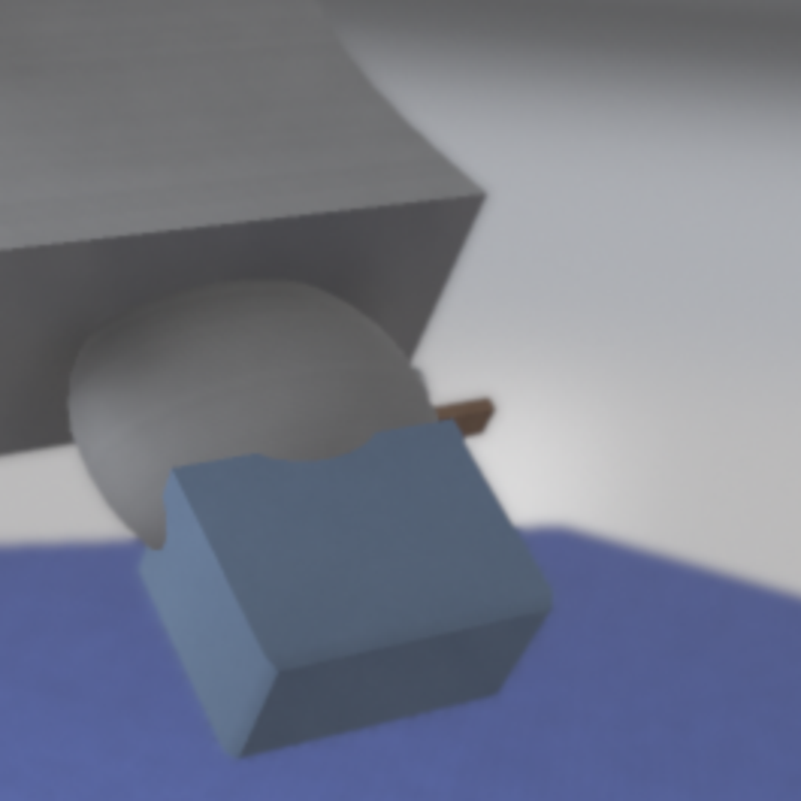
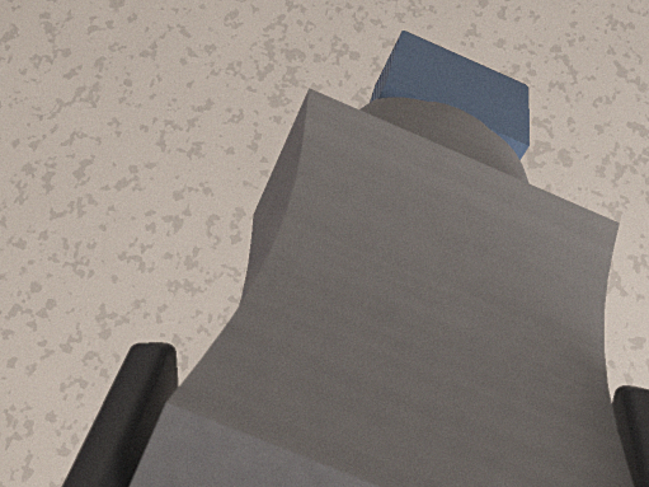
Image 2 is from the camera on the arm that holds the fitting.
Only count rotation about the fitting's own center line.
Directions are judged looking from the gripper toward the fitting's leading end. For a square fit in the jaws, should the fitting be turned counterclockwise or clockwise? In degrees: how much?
counterclockwise, 20°

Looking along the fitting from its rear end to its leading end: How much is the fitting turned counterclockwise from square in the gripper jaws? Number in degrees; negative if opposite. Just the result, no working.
-20
